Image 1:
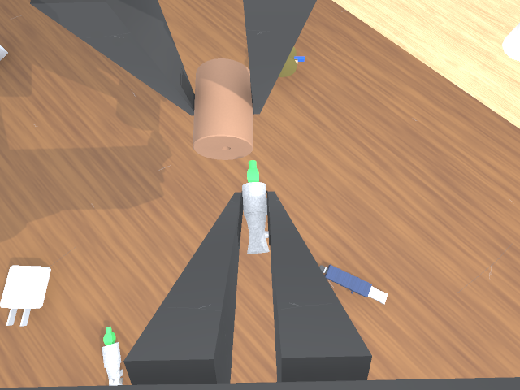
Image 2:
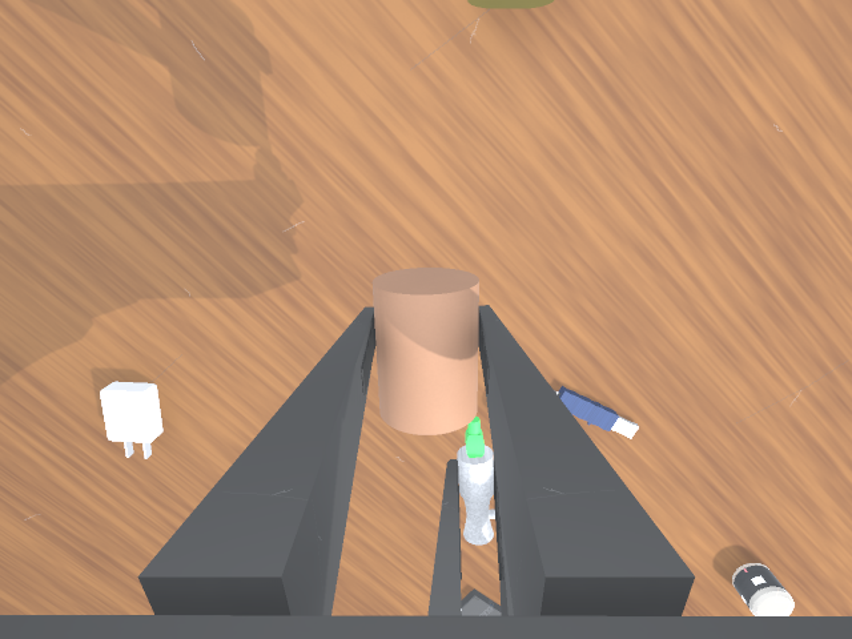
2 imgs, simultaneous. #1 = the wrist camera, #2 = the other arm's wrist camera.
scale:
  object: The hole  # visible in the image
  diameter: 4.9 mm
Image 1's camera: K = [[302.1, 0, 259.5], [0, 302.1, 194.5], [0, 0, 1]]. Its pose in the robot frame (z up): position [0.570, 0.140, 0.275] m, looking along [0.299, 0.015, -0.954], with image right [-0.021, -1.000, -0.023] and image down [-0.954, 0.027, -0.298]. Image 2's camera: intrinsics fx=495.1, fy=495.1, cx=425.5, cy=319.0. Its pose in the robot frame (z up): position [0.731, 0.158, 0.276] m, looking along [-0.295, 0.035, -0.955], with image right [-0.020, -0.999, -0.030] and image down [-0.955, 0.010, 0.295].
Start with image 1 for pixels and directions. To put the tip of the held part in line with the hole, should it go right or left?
left
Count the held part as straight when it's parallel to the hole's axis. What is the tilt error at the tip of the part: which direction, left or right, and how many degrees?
Left, 3°
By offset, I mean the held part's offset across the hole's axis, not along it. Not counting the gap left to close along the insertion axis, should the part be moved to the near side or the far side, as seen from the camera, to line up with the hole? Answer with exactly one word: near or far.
near
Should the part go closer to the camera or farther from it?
Closer
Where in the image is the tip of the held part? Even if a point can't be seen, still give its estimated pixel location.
(252, 161)
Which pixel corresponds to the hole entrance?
(226, 148)
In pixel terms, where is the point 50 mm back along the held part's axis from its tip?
(258, 247)
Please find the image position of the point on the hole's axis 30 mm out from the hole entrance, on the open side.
(225, 198)
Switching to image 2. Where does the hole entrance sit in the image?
(433, 410)
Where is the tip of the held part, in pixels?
(473, 419)
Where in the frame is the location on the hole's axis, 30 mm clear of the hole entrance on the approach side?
(434, 481)
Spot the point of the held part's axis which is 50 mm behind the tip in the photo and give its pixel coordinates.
(478, 528)
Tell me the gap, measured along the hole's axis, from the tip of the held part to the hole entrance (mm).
6.5 mm
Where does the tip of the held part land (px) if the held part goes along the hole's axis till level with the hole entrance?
(473, 403)
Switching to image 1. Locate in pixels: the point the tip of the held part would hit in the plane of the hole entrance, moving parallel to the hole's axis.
(252, 151)
